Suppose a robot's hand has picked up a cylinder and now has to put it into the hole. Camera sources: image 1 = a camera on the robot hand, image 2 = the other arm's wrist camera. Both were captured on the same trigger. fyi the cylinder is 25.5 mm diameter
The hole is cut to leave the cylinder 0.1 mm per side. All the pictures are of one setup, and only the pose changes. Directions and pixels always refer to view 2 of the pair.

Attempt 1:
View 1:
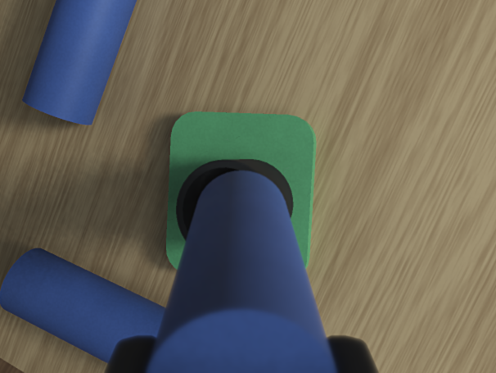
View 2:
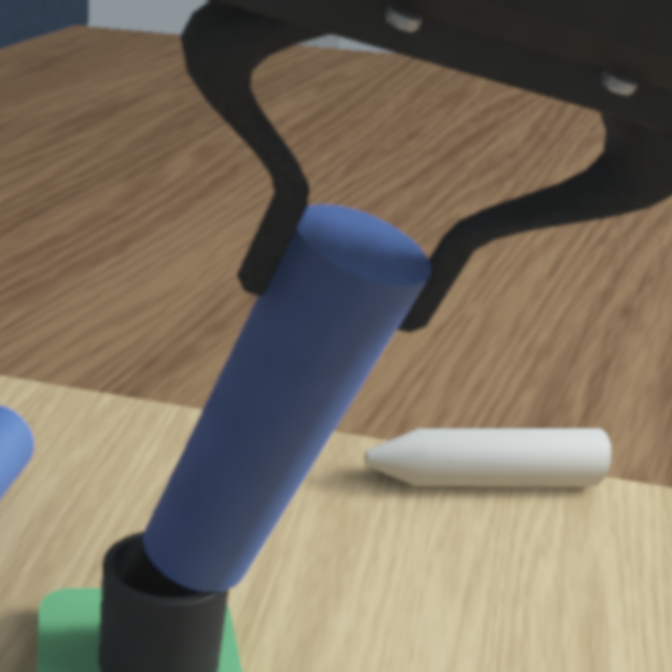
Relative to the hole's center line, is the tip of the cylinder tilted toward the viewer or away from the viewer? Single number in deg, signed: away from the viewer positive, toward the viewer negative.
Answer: 8
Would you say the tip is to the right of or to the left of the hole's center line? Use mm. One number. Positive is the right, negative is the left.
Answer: 6.2
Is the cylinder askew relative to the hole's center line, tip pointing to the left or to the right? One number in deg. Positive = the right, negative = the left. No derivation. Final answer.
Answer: -17
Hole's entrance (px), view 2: [166, 564]
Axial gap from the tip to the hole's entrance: 4.2 mm

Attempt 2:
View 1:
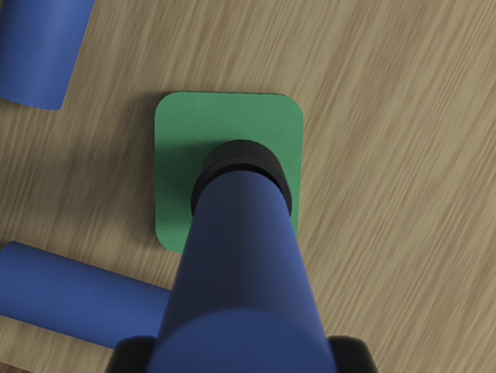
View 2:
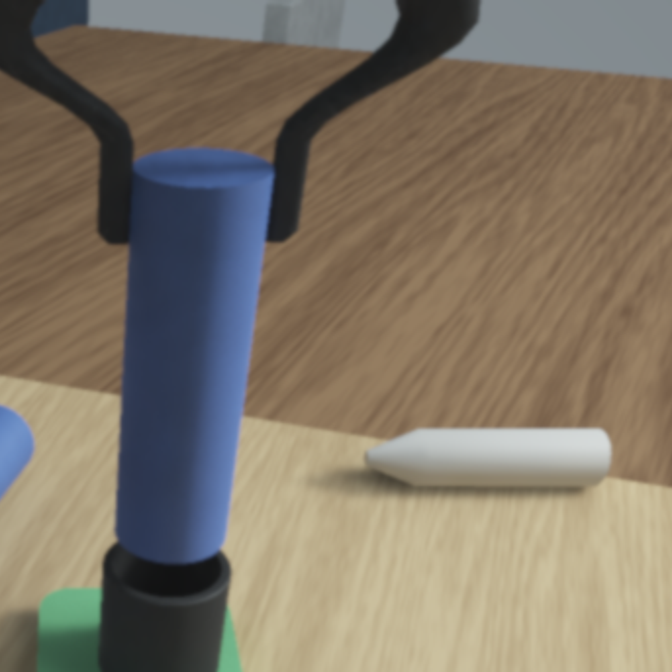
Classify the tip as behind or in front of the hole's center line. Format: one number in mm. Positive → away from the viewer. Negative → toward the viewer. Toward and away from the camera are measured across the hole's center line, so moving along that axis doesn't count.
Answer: 0.0
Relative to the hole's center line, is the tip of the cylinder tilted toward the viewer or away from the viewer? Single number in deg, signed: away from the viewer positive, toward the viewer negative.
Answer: 0
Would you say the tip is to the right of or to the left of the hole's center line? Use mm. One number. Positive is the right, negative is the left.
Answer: 0.0
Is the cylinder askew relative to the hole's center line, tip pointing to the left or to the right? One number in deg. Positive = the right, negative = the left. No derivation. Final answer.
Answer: 0
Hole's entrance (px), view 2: [166, 564]
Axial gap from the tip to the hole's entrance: 9.5 mm

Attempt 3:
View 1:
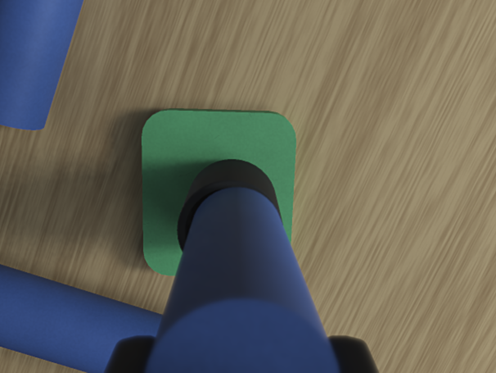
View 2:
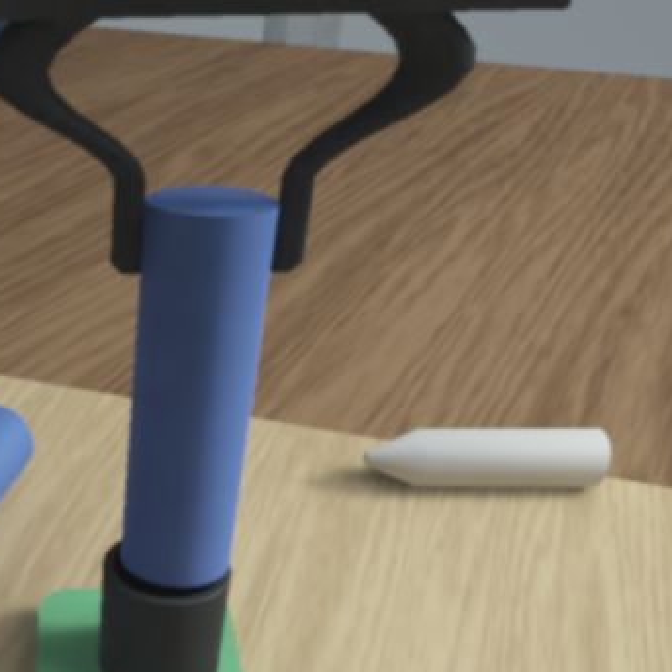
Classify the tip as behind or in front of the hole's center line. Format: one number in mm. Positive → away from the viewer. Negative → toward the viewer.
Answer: 0.9
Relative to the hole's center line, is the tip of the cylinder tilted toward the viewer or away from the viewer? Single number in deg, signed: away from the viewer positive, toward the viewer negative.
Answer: -4
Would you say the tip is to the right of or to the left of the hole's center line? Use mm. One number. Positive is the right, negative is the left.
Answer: 1.8
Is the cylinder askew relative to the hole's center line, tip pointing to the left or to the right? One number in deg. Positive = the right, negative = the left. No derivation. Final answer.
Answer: 0
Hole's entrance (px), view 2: [166, 564]
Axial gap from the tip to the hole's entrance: 1.7 mm

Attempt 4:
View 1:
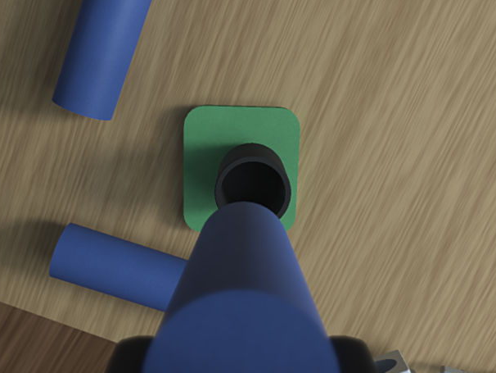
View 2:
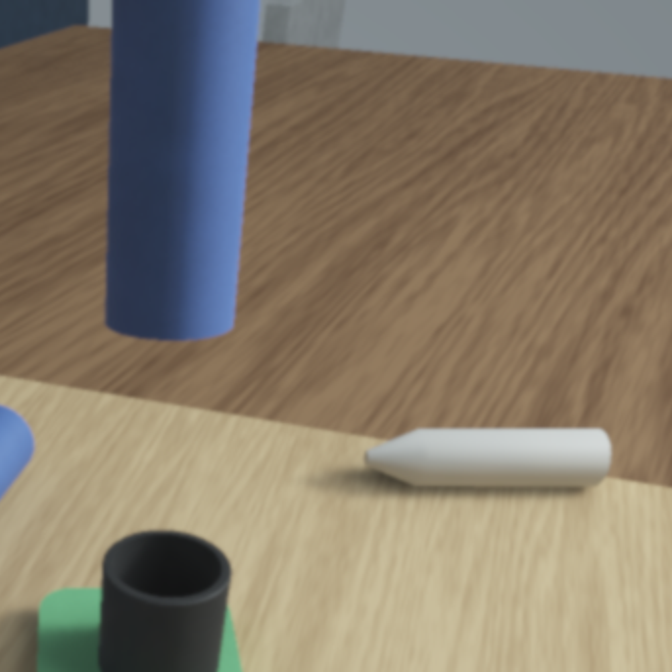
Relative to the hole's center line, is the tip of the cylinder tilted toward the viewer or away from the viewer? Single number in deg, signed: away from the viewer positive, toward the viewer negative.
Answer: -8
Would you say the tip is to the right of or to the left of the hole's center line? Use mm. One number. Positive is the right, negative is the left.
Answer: -4.0
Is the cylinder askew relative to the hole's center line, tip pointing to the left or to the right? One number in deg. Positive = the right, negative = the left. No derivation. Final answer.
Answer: 2
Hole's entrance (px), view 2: [166, 564]
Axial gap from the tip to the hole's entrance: 59.7 mm

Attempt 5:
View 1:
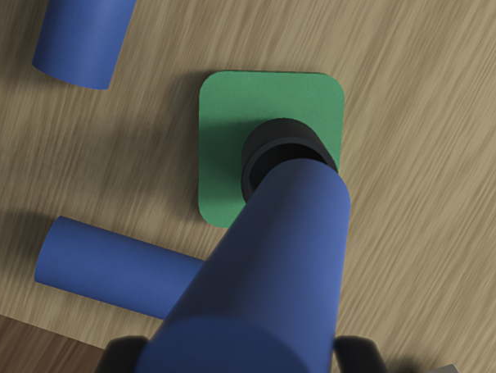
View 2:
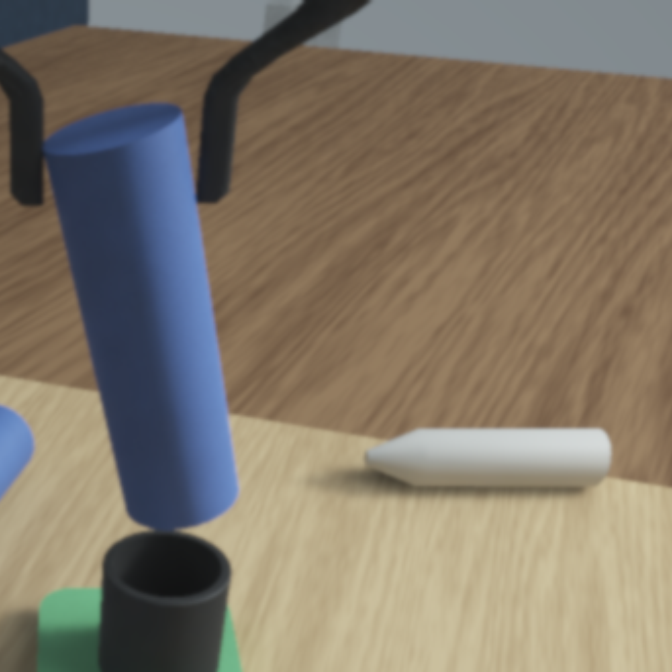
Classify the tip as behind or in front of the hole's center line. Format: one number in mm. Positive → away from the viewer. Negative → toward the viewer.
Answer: 0.4
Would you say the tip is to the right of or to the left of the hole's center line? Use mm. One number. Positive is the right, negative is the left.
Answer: 1.8
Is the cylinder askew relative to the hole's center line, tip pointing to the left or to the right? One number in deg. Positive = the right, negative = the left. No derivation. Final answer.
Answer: 13
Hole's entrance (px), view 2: [166, 564]
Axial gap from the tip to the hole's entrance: 18.6 mm
